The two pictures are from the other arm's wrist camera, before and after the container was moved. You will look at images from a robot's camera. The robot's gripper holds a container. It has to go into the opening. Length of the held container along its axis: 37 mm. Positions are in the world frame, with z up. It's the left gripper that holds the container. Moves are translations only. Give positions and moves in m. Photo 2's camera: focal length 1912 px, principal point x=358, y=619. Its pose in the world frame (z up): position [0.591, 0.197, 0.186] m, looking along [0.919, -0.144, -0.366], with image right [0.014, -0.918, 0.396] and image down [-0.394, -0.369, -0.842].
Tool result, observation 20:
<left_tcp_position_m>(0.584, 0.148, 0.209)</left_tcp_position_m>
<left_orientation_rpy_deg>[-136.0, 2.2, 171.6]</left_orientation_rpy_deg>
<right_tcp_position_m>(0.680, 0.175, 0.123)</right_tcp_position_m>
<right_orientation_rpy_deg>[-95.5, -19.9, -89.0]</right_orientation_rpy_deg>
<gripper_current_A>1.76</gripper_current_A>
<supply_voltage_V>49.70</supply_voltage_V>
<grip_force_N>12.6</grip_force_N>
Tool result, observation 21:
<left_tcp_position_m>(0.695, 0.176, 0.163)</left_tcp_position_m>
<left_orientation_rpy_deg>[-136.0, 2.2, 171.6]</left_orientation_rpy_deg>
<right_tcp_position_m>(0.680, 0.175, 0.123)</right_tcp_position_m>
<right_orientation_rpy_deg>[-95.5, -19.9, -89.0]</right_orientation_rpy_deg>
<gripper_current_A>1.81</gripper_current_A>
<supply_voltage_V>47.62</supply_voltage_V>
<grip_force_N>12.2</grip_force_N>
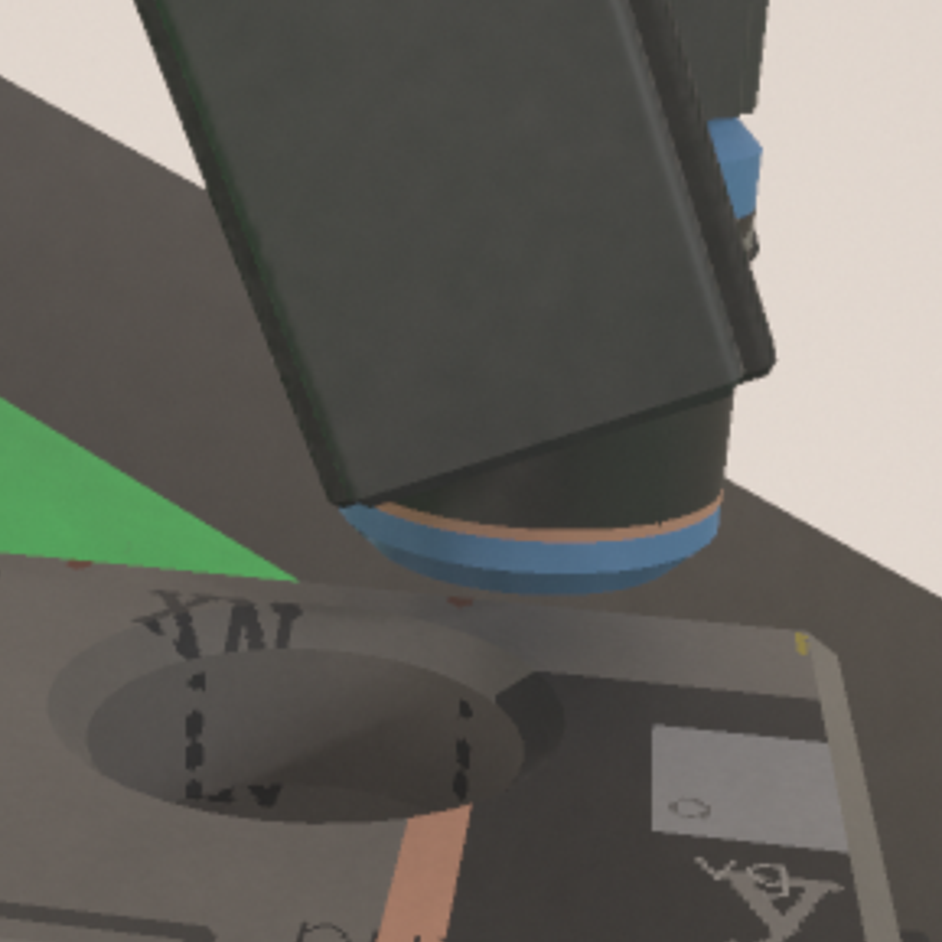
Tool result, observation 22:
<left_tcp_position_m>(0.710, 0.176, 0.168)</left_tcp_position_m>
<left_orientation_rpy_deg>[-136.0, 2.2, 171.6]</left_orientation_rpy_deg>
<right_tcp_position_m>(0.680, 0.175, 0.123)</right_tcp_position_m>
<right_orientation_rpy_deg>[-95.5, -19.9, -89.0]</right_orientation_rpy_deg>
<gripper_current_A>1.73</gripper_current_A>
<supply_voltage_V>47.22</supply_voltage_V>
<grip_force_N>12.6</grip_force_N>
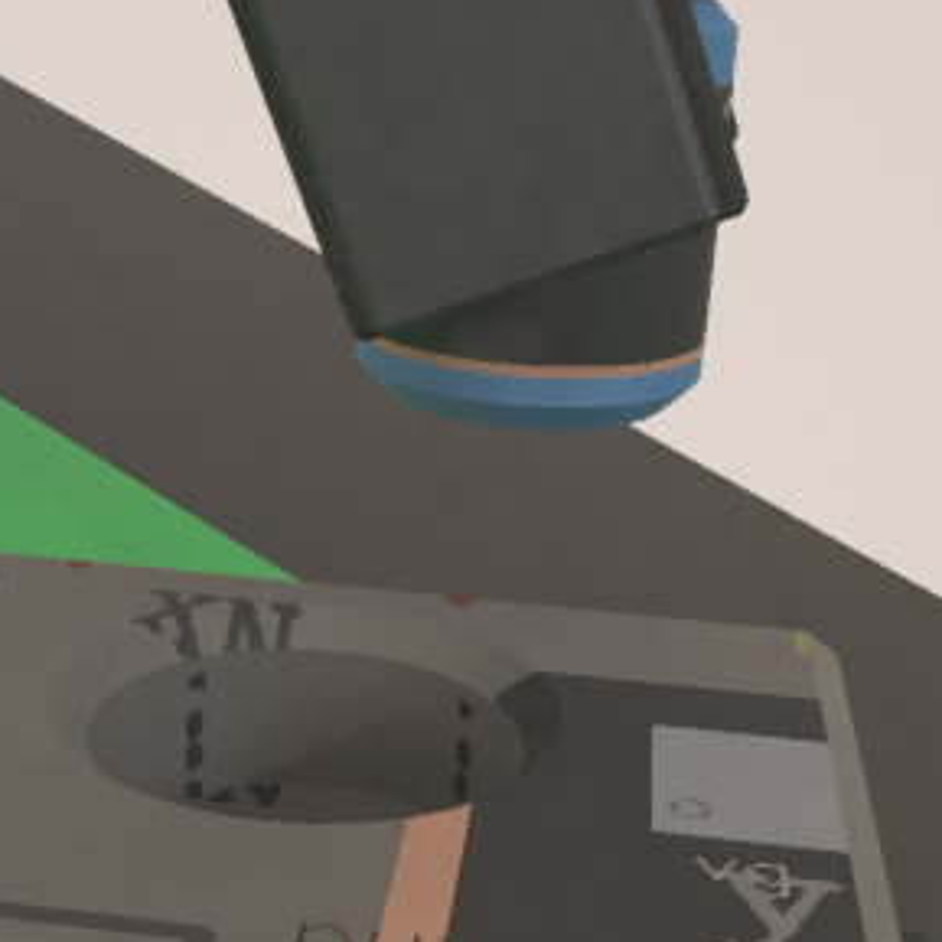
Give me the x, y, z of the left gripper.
(0.710, 0.176, 0.168)
